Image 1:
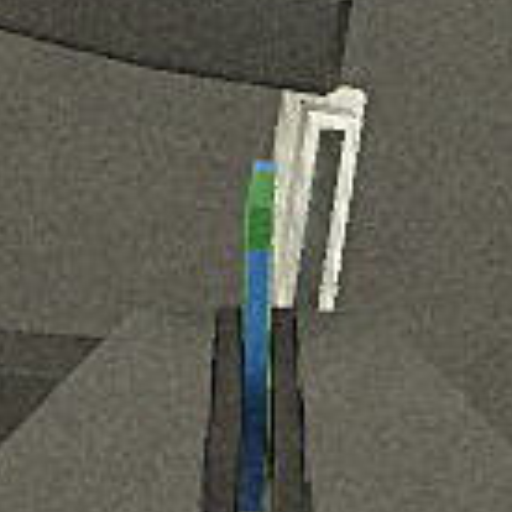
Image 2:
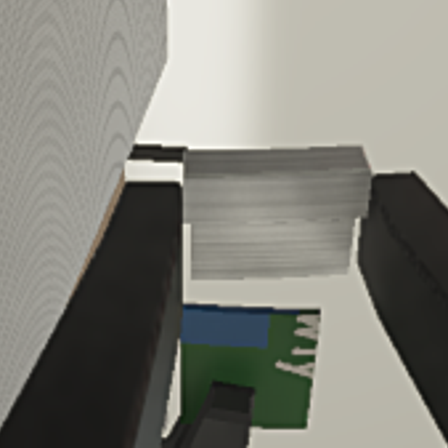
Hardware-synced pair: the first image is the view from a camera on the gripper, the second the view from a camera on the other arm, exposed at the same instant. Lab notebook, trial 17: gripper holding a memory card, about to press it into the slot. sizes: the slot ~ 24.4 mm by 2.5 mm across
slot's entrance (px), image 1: [313, 254]
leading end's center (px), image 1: [261, 290]
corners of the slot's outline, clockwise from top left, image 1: [320, 126], [345, 130], [306, 380], [281, 376]
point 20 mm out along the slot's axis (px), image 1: [327, 290]
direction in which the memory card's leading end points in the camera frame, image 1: [0.02, -0.07, 1.00]
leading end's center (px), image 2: [250, 309]
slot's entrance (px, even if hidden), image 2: [269, 270]
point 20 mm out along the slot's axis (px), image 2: [263, 346]
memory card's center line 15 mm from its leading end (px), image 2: [247, 367]
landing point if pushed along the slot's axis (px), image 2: [252, 288]
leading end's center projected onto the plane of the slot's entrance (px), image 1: [259, 280]
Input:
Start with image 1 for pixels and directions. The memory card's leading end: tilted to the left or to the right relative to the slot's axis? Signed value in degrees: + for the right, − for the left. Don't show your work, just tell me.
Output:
+3
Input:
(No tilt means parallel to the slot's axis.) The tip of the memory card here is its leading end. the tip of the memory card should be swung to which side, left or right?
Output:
left
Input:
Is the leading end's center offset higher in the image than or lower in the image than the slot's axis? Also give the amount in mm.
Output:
2.6 mm lower
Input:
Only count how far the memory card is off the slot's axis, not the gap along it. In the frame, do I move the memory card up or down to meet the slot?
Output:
up
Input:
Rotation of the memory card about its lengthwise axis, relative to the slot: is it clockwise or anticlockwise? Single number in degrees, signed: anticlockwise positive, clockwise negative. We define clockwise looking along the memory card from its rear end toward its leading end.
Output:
+7
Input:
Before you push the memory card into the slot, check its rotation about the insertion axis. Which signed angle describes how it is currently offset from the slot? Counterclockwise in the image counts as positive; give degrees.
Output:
+7°
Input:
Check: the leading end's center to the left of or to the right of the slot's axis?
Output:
left
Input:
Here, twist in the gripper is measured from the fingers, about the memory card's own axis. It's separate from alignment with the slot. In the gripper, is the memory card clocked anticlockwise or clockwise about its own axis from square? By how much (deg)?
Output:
2 degrees clockwise
